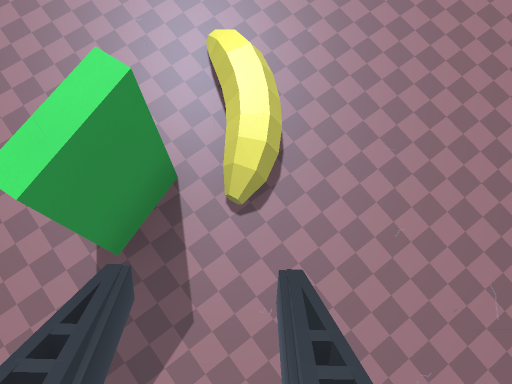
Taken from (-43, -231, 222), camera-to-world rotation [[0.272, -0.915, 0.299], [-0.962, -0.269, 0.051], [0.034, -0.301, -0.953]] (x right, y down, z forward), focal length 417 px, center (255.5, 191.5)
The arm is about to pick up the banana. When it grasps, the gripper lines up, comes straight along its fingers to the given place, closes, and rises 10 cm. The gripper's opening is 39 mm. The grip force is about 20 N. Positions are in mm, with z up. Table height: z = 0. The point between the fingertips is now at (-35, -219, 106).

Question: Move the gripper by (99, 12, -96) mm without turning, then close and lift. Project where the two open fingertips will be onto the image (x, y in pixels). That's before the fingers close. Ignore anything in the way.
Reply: (219, 119) and (288, 122)

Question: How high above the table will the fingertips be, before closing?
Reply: 10 mm

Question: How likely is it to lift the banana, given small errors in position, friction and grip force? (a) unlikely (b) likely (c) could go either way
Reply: b

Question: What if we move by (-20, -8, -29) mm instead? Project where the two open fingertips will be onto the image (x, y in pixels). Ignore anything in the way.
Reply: (158, 358) and (279, 361)

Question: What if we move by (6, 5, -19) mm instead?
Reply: (140, 264) and (262, 268)

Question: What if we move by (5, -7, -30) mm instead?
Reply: (178, 281) and (292, 284)

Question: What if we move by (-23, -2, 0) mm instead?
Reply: (109, 371) and (263, 374)

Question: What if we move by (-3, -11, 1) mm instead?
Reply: (167, 304) and (313, 308)

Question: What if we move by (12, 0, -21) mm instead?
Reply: (161, 253) and (281, 257)

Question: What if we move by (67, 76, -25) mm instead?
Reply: (24, 63) and (126, 67)
